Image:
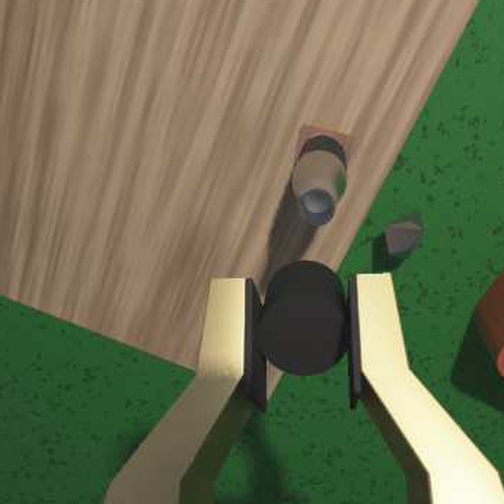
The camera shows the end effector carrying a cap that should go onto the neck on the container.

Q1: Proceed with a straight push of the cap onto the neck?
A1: Yes. It's lined up and straight, so guide it straight on.
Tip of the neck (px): x=316, y=207
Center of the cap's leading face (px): x=305, y=297
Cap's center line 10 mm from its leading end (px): x=304, y=317
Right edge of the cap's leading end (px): x=344, y=301
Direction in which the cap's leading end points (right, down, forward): [-0.01, -0.46, 0.89]
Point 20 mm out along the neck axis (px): x=313, y=225
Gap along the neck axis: 72.2 mm
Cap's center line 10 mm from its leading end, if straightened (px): x=303, y=318
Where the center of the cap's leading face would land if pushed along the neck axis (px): x=316, y=207
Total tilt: 2°
